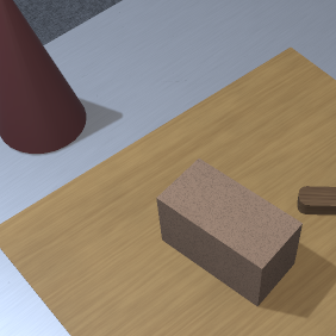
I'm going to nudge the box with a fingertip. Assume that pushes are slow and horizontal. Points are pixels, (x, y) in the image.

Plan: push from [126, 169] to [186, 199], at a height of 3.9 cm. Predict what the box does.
It slides along with almost no turn.

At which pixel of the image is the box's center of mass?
[228, 232]

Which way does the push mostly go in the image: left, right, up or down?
right
